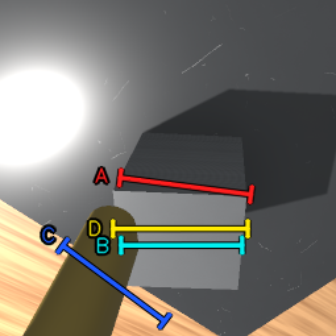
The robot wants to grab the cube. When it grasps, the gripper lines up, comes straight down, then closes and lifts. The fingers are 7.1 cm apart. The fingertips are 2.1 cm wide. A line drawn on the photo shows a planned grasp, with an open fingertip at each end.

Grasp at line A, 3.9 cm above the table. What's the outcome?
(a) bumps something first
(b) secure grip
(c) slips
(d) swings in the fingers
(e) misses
b
